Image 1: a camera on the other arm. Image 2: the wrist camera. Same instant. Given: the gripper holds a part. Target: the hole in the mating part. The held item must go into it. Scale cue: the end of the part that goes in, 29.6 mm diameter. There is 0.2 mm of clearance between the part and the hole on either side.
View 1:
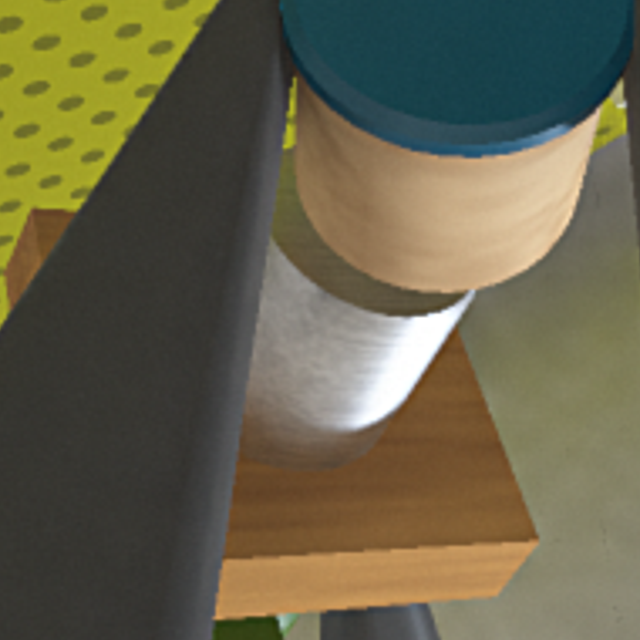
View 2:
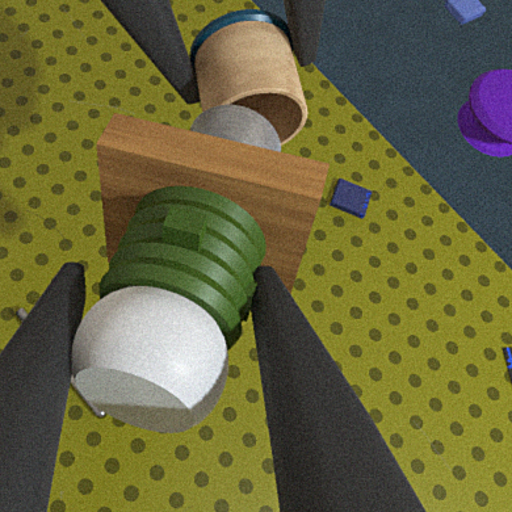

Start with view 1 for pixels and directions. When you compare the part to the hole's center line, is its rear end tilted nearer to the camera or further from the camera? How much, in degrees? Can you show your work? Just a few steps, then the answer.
Leading end at (371, 223)
30 mm back along its center line: (278, 380)
If it were straight, that would be at (363, 336)
The difference has a component of 61.9 px nearer to the camera
At about 7.11 px/mm, that's 61.9 / 7.11 = 8.7 mm
Its rear end leans asin(8.7 / 30) = 17° that way, so its leading end points further from the camera
Answer: nearer, 17 degrees

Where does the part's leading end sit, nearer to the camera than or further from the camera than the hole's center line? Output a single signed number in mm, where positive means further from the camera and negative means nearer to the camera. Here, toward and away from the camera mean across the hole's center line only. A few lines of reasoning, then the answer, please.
View 1: leading end at (371, 223), hole at (438, 165)
View 2: leading end at (235, 140), hole at (256, 124)
Let g be the gap along the axis, d the offset away from view 1's camera, and s the offset to the right in view 1
s ≈ -7.1 mm
In view 1 it looks 7.8 mm out along the axis: 0.53 g - 0.85 d - 0.03 s = 7.8
In view 2 it looks 3.3 mm out along the axis: 0.79 g + 0.61 d - 0.05 s = 3.3
Solving: g = 7.2 mm, d = -4.5 mm
Answer: -4.5

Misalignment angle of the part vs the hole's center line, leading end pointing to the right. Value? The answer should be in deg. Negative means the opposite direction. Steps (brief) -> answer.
Leading end at (371, 223)
30 mm back along its center line: (278, 380)
If it were straight, that would be at (363, 336)
The difference has a component of 77.2 px to the left
At about 7.66 px/mm, that's 77.2 / 7.66 = 10.1 mm
Its rear end leans asin(10.1 / 30) = 20° that way, so its leading end points to the right
Answer: 20

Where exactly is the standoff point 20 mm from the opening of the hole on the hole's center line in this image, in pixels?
(427, 249)

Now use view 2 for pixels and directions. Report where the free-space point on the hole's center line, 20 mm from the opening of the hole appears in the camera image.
(267, 174)

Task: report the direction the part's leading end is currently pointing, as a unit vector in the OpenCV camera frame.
[0.33, -0.75, 0.57]

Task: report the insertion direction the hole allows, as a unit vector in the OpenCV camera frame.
[-0.10, -0.88, 0.47]

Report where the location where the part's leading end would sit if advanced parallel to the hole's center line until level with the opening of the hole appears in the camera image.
(232, 123)

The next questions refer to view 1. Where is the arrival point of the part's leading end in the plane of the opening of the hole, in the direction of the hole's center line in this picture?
(373, 192)

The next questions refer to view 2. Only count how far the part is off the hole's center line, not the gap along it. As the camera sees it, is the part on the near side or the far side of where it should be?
the near side

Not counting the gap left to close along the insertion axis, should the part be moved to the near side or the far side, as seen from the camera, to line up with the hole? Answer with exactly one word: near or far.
far

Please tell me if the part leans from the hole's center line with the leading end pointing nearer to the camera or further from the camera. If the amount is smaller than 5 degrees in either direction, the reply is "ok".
further

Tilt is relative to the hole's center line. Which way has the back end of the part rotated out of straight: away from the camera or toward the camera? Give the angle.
Toward the camera, 16°
